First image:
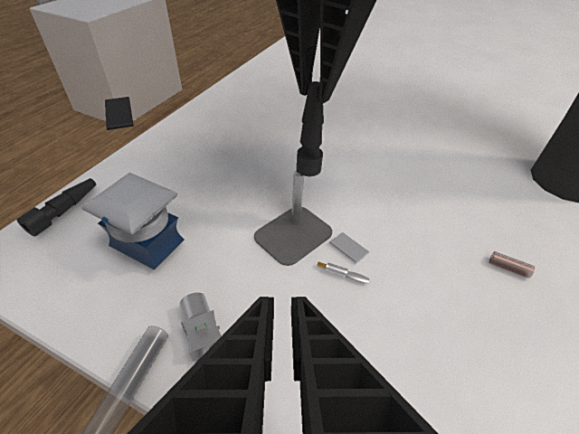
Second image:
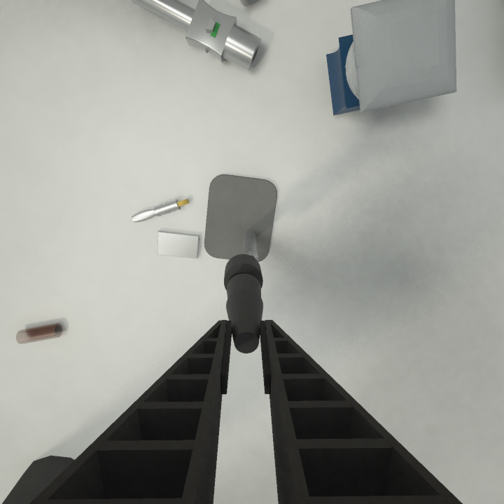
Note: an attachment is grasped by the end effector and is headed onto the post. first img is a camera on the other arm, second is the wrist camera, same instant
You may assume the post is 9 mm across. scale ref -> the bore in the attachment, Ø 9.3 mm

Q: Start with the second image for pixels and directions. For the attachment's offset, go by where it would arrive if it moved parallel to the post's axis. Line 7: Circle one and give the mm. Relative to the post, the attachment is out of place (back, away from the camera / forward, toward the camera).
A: Back, away from the camera, 6.8 mm
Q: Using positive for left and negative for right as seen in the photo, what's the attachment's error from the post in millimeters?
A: +4.6 mm
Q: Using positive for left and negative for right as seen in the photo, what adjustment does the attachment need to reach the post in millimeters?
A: -4.6 mm
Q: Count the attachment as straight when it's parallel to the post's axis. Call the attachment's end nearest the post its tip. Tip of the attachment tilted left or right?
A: Left
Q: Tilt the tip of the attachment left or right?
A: Right
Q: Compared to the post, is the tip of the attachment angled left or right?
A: Left.
